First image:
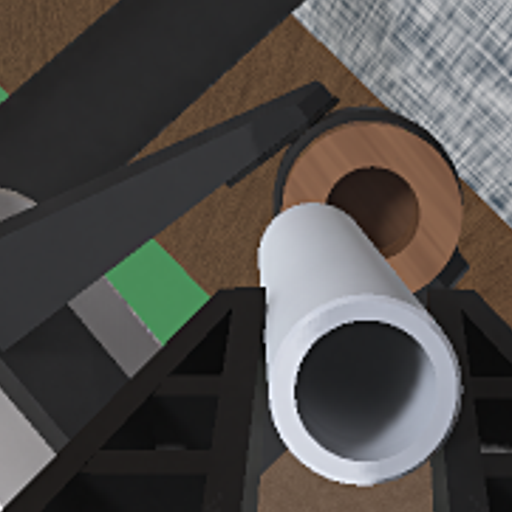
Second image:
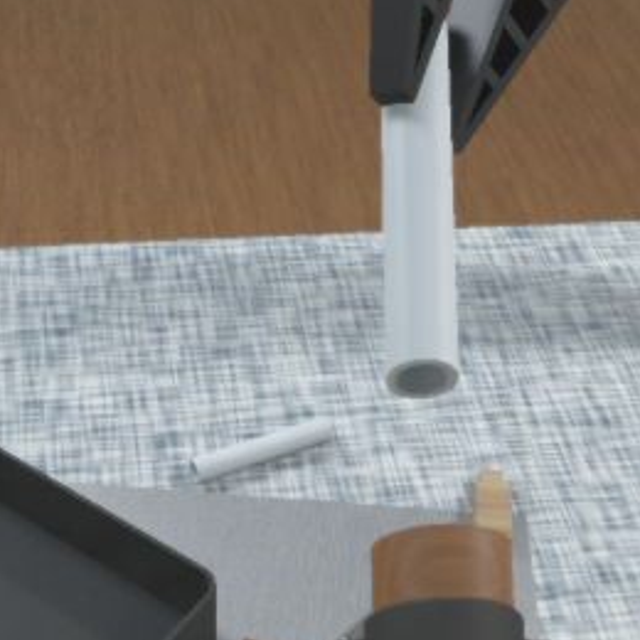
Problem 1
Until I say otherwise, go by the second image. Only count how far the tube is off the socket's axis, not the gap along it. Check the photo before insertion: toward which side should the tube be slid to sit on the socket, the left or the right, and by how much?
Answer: The right, 2 mm

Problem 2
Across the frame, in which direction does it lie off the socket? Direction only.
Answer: left

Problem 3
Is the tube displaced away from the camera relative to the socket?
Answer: No

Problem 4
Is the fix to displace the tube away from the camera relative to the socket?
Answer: Yes

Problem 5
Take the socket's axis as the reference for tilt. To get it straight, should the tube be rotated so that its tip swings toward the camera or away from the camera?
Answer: Away from the camera

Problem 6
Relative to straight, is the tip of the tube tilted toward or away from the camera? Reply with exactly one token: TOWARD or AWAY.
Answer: TOWARD
